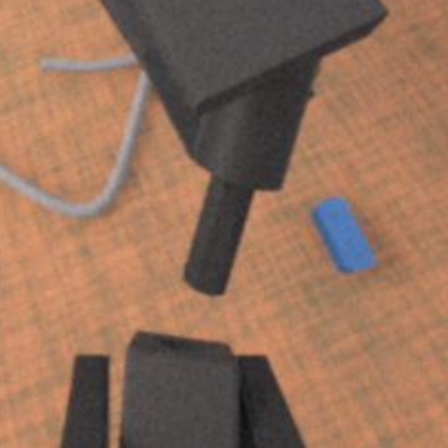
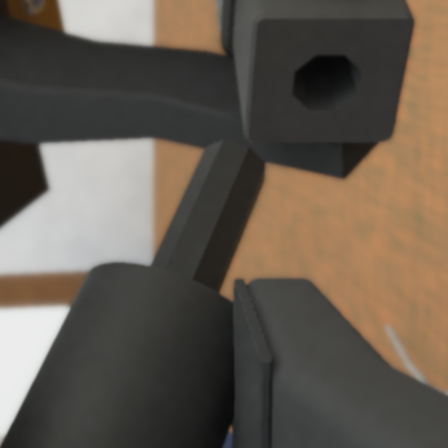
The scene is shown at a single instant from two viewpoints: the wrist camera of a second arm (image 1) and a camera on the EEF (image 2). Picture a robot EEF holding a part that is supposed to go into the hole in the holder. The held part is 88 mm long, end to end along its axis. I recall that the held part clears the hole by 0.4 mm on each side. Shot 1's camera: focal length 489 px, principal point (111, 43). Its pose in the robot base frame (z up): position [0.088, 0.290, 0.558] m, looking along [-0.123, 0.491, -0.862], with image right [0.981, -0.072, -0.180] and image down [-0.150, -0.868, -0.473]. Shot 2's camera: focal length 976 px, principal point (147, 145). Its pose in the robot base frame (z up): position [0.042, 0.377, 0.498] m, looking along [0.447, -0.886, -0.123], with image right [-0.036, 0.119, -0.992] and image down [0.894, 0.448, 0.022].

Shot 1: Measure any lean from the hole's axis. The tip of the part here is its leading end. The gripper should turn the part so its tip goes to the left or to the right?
So the tip goes to the right.
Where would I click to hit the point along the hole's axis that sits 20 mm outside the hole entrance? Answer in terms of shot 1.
(187, 213)
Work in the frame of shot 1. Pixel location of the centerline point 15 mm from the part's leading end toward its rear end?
(231, 186)
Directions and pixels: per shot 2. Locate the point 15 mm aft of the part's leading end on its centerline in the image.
(182, 286)
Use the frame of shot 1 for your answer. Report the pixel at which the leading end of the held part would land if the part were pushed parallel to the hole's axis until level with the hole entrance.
(200, 362)
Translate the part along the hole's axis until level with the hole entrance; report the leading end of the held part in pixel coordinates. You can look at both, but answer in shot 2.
(229, 103)
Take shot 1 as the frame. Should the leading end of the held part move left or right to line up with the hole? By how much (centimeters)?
Left, 0.28 cm
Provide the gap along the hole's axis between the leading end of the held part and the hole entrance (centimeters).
1.00 cm
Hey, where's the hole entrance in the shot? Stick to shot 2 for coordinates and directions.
(326, 83)
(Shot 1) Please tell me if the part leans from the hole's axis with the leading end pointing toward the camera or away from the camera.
Away
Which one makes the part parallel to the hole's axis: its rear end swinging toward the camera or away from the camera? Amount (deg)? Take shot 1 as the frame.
Away, 22°
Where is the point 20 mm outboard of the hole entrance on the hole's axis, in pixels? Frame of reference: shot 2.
(359, 210)
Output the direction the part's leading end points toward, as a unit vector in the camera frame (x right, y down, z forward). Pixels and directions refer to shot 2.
[0.37, -0.73, 0.57]
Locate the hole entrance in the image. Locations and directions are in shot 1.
(181, 345)
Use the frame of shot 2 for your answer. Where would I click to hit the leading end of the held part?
(235, 162)
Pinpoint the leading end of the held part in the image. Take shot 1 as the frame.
(203, 283)
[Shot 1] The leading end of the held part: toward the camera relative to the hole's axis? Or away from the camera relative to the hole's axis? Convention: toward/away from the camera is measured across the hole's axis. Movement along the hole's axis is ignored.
Toward
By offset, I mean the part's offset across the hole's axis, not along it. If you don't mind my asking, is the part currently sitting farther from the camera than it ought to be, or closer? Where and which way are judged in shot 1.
closer
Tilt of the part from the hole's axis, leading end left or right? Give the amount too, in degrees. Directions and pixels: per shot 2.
Right, 24°
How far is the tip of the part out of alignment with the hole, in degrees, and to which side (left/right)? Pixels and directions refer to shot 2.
24 degrees, right
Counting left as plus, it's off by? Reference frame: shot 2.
10.4 mm
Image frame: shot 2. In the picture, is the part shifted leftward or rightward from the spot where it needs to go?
It's shifted leftward.
